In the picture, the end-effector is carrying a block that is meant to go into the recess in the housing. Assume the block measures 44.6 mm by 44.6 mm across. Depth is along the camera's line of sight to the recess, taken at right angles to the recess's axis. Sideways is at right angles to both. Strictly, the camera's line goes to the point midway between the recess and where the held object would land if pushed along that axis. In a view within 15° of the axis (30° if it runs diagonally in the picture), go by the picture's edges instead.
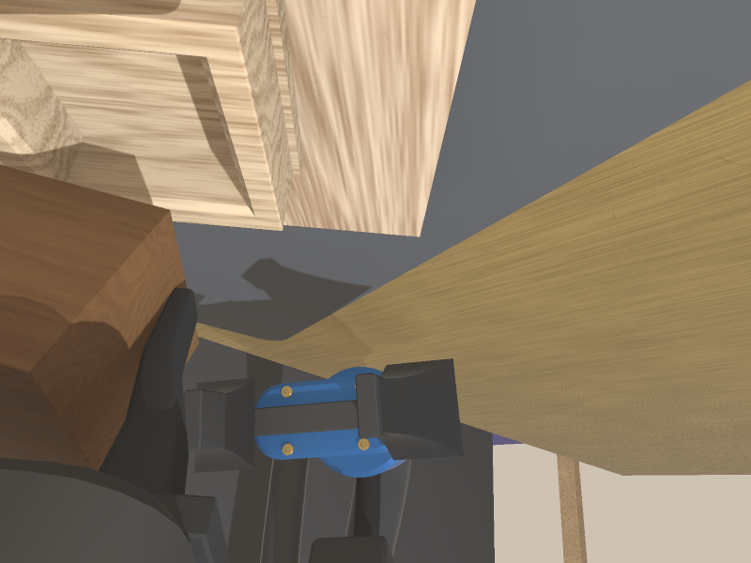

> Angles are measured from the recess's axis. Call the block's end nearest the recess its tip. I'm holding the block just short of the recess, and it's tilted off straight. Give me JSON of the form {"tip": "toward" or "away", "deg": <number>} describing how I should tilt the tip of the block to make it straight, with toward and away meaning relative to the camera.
{"tip": "toward", "deg": 11}
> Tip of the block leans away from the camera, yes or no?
Yes
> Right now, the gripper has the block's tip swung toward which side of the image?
Right
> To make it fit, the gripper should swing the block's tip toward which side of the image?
Left
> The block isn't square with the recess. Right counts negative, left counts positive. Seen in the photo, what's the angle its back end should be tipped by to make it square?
-19°
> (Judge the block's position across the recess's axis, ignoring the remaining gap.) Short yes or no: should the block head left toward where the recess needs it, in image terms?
Yes
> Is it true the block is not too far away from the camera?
No
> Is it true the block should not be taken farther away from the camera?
Yes
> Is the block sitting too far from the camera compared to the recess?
Yes
